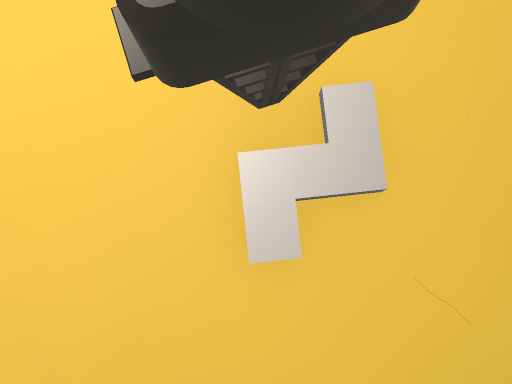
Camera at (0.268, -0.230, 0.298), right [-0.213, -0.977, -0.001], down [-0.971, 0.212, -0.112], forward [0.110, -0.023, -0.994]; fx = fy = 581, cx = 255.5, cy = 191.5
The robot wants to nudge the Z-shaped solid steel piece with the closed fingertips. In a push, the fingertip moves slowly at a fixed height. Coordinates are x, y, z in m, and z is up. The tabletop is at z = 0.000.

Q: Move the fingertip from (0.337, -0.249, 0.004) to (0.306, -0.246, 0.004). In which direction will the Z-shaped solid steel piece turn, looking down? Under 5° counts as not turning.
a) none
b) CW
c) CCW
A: c
